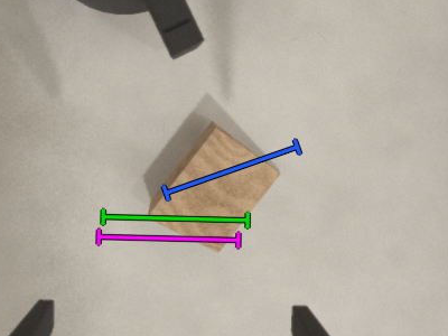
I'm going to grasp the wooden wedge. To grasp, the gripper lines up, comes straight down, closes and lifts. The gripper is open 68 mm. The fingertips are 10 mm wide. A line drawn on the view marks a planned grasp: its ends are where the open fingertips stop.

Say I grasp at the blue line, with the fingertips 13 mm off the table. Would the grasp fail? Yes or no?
Yes
